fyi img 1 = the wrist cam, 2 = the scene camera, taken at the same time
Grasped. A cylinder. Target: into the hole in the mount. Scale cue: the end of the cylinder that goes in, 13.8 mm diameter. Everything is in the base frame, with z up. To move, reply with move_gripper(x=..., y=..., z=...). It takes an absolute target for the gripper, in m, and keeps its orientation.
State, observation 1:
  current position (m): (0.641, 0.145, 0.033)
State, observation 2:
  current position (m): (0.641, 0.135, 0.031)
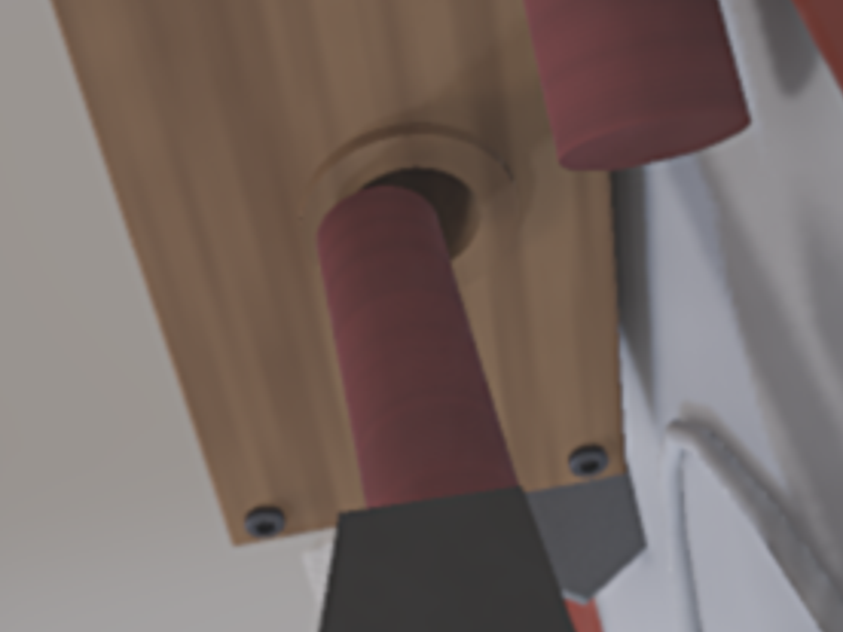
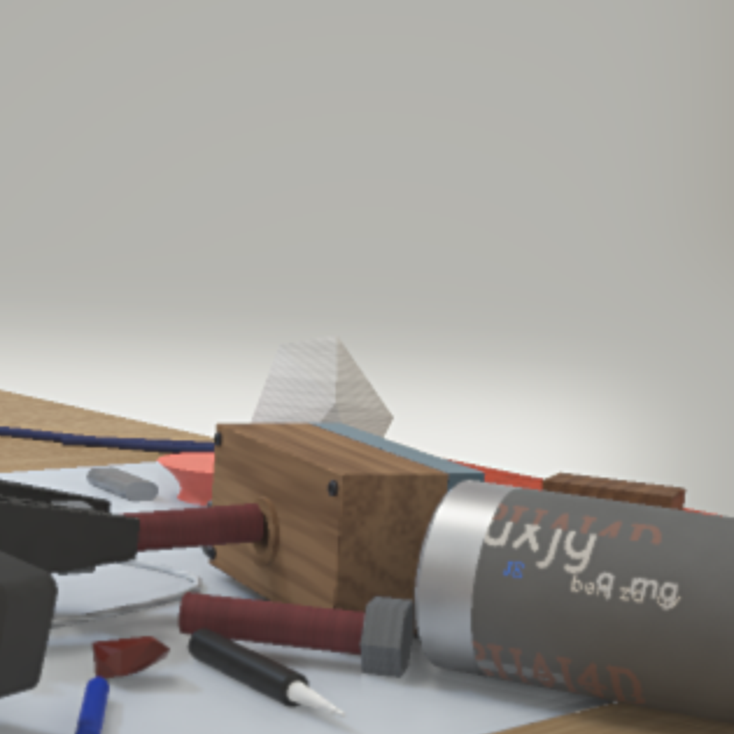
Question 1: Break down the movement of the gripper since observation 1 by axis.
(0.000, -0.010, -0.002)
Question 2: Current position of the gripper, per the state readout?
(0.641, 0.135, 0.031)
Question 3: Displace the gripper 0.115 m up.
move_gripper(x=0.641, y=0.135, z=0.146)
